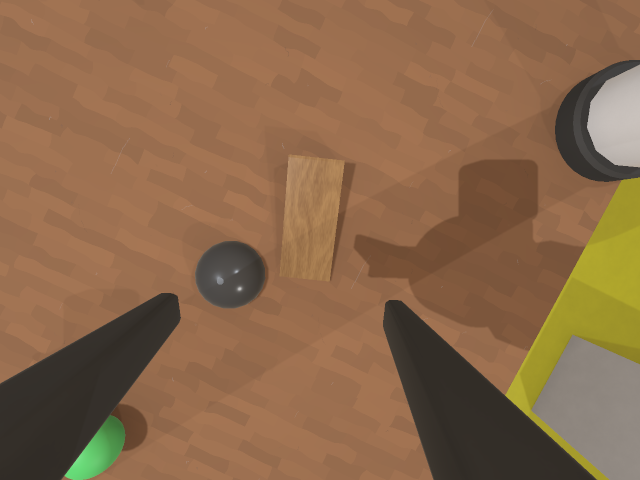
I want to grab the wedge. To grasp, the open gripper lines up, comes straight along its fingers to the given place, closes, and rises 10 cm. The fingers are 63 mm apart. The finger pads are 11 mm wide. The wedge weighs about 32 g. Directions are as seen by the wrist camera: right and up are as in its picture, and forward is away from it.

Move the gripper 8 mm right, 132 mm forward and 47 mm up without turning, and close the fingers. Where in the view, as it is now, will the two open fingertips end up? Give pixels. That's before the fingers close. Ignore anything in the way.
(273, 206) and (355, 209)

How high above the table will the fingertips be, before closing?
21 mm

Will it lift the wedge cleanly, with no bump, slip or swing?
No.

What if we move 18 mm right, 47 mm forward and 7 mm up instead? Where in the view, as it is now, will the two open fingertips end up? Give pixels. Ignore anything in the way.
(266, 269) and (399, 273)

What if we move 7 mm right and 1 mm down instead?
(203, 309) and (408, 315)
